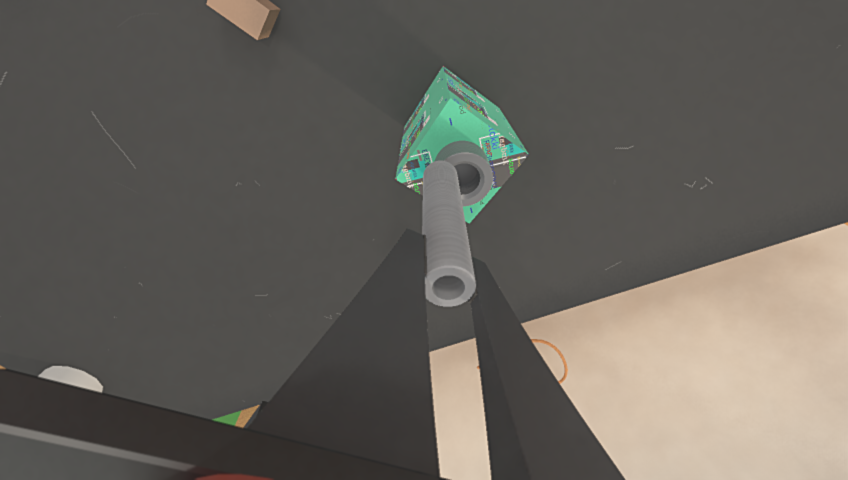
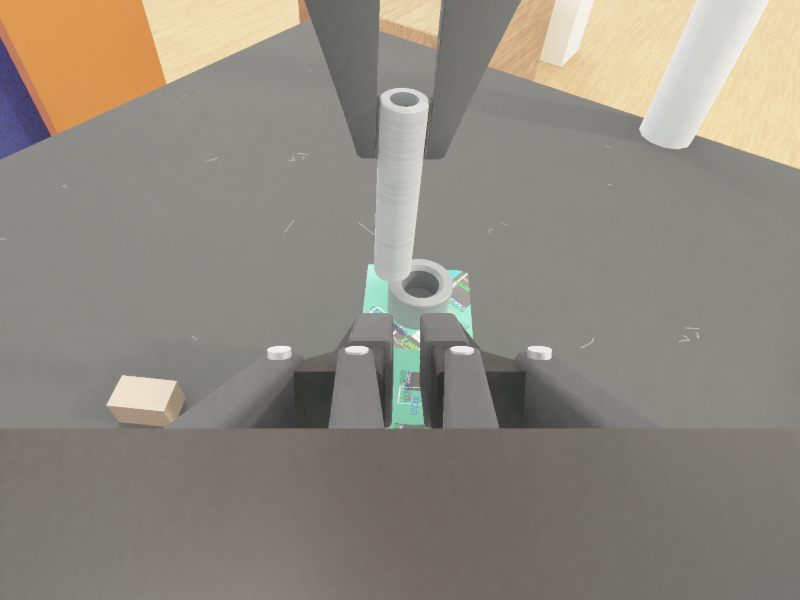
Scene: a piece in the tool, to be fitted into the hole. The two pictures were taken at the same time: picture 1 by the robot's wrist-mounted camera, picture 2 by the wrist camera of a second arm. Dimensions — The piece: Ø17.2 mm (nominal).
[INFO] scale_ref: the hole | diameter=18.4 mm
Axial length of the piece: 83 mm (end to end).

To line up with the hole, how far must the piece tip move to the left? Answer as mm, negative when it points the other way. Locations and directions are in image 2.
-14.2

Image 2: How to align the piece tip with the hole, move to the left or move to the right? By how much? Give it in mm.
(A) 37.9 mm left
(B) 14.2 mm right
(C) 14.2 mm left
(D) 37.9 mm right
B
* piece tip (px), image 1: (440, 176)
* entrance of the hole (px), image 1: (463, 181)
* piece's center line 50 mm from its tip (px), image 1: (444, 230)
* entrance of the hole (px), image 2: (420, 281)
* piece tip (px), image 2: (392, 268)
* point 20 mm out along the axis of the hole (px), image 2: (425, 251)
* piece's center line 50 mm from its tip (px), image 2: (398, 179)
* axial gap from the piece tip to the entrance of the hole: 9.0 mm
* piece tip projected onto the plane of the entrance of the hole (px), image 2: (391, 281)
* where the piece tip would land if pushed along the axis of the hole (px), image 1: (439, 169)
